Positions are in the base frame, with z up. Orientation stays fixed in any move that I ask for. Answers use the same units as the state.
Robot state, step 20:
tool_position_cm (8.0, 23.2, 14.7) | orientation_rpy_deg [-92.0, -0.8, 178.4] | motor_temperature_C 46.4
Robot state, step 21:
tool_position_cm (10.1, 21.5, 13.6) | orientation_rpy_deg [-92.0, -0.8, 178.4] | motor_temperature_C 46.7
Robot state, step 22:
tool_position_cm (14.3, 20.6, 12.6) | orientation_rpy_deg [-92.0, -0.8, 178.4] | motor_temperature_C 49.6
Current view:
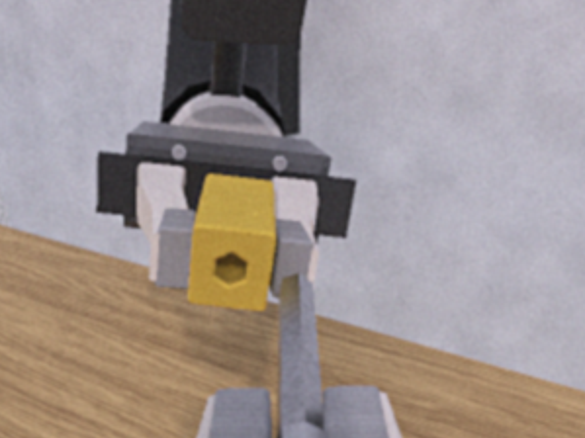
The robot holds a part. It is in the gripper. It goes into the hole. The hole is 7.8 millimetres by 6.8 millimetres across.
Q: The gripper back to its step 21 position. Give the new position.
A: (10.1, 21.5, 13.6)
